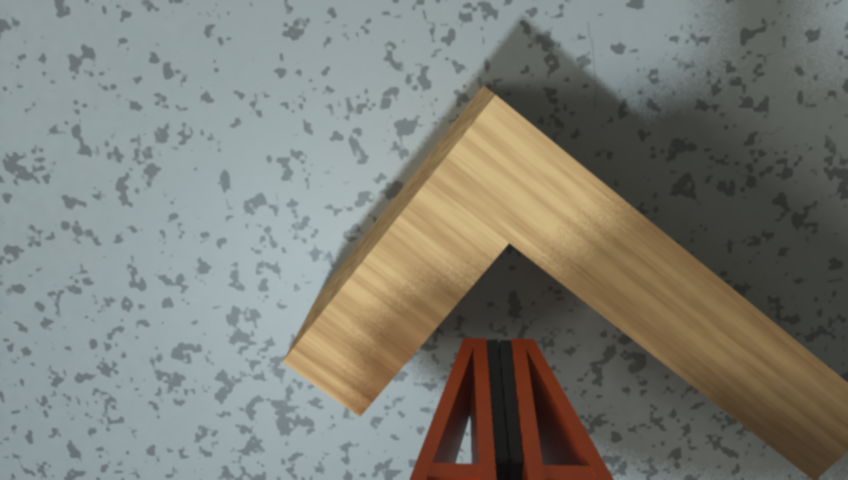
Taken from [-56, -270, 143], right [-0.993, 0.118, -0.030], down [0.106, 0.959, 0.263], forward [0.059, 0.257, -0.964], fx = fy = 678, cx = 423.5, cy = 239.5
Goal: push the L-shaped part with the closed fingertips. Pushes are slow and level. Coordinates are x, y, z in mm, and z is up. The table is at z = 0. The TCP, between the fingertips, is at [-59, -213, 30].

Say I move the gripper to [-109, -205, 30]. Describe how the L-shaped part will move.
It slides, and turns counterclockwise by about 15° (seen from above).

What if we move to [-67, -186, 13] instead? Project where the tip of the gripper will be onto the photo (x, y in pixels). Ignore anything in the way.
[534, 450]

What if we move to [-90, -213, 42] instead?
[686, 389]

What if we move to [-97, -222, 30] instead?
[704, 306]

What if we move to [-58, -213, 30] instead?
[488, 374]
